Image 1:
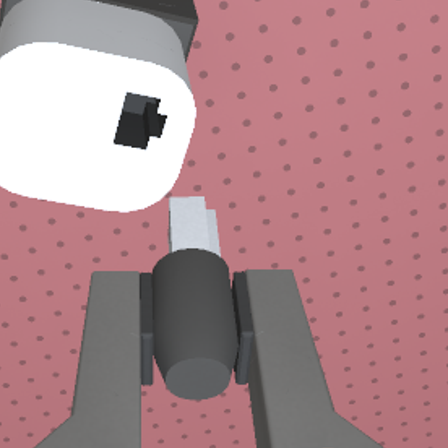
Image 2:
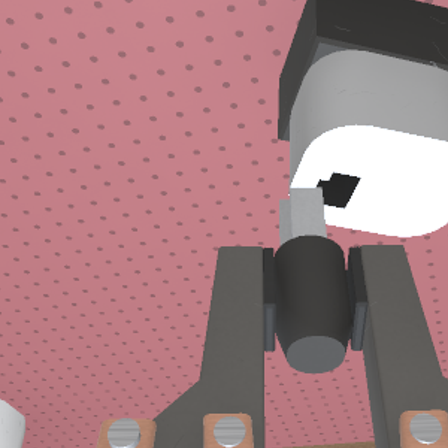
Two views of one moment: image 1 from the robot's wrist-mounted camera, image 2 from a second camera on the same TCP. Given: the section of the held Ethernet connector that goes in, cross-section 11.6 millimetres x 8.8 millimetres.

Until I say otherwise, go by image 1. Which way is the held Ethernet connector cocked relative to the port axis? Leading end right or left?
right
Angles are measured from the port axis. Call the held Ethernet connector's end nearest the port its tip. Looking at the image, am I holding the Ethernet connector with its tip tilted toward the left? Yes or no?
No
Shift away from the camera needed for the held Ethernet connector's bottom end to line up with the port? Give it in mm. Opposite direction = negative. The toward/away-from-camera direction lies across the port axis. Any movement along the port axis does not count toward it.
-14
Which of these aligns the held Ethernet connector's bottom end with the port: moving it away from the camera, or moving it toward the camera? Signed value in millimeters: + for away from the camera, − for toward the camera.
-14
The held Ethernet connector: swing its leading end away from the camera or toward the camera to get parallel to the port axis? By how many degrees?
7° away
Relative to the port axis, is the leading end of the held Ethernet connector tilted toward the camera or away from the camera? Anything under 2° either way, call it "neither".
toward
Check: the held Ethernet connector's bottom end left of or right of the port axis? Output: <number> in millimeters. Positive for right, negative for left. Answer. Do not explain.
7
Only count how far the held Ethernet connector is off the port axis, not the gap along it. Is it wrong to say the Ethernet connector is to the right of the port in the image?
No
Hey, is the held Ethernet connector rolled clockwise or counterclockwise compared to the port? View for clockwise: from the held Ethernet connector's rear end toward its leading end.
counterclockwise
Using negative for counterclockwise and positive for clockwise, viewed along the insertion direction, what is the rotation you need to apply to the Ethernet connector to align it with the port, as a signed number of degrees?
+14°
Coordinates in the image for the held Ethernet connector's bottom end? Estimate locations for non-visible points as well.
[185, 218]
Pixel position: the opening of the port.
[136, 121]
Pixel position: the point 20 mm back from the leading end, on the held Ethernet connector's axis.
[191, 297]
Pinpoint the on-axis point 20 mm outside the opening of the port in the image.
[141, 176]
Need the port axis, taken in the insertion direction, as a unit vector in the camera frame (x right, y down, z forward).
[-0.06, -0.55, 0.83]
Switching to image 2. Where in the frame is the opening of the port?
[339, 190]
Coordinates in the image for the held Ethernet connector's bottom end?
[305, 207]
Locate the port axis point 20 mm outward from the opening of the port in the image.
[342, 259]
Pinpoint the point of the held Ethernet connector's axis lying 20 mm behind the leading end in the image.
[310, 279]
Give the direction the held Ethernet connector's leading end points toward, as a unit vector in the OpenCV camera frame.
[-0.02, -0.65, 0.76]
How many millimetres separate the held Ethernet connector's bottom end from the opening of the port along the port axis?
16 mm
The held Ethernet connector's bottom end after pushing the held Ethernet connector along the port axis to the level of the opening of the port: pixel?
[304, 153]
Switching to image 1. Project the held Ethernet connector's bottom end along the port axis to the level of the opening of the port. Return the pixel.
[178, 174]
